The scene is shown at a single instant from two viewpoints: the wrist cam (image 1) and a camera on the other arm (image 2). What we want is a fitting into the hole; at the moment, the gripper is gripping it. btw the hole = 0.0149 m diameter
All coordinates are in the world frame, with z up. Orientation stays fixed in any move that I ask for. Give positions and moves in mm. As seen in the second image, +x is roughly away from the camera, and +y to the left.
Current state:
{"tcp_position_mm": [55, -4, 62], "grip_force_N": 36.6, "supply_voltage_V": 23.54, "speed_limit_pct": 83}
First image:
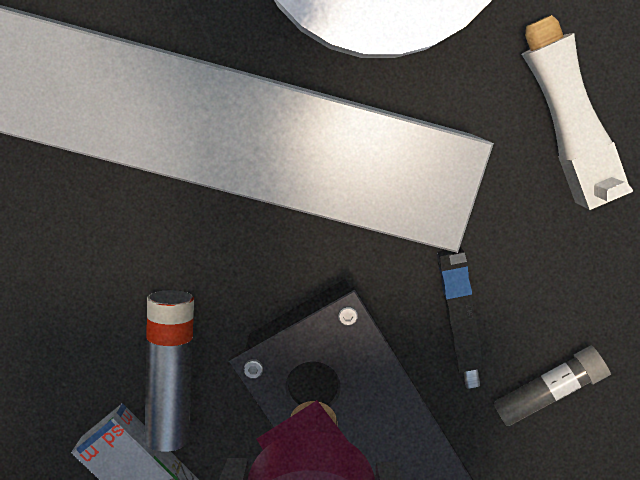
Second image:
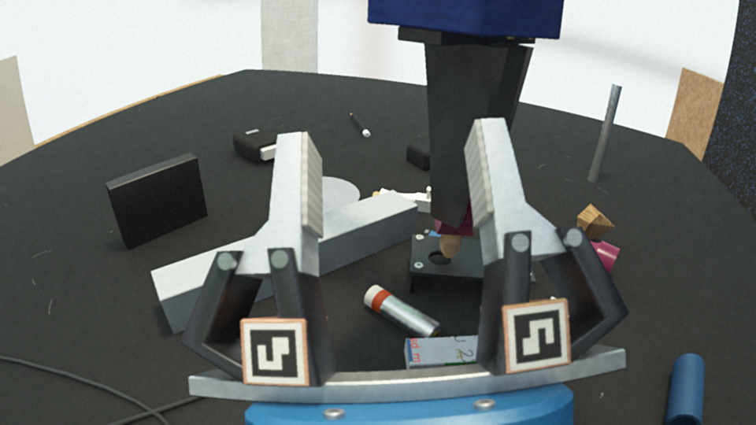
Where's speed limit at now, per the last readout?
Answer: 83%
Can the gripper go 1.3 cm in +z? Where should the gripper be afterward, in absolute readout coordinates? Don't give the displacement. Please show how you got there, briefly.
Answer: Now at [55, -4, 62]
Move by [0, 0, 13]
x: 55 + 0 = 55
y: -4 + 0 = -4
z: 62 + 13 = 75
Final answer: [55, -4, 75]
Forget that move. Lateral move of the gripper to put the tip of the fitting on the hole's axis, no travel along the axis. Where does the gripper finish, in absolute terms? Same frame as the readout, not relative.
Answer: [58, 1, 62]
